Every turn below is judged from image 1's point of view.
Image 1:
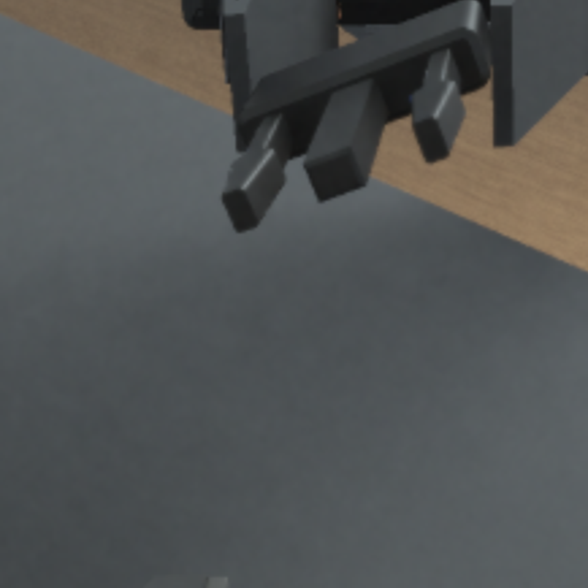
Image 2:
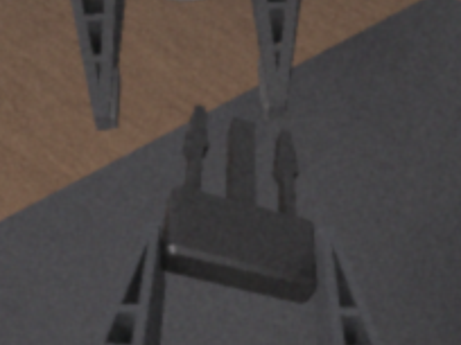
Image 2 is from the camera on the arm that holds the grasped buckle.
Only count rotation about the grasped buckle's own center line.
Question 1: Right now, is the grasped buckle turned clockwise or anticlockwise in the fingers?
Anticlockwise
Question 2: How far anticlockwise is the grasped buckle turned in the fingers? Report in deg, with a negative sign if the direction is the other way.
18.7
